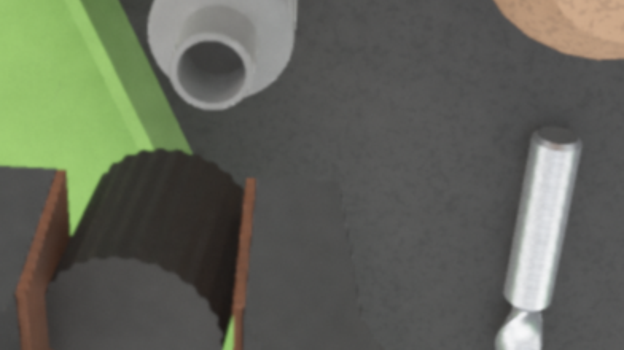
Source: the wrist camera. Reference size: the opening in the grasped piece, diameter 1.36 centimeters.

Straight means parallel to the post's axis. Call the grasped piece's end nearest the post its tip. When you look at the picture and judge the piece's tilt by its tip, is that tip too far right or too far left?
The tip is too far right.
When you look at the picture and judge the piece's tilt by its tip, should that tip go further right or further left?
The tip should go further left.
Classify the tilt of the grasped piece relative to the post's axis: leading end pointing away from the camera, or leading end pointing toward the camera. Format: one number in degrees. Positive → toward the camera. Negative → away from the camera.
+7
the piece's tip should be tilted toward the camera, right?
no
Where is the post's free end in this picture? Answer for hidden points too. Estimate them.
(211, 72)
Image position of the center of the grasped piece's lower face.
(173, 217)
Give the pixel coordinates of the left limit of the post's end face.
(169, 62)
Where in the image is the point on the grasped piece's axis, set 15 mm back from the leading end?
(140, 304)
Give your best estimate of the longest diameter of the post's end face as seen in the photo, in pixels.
85 px
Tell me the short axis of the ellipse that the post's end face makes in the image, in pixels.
76 px
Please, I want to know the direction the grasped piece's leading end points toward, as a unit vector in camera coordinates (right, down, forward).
[0.17, -0.50, 0.85]
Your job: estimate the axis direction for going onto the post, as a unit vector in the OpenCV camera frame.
[0.06, -0.42, 0.91]
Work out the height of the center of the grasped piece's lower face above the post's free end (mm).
41.1 mm
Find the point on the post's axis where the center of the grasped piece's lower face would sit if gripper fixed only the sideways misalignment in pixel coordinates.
(175, 220)
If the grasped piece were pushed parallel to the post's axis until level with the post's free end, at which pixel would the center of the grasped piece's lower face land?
(210, 70)
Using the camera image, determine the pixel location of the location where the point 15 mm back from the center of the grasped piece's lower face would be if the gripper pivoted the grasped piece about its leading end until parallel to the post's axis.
(155, 293)
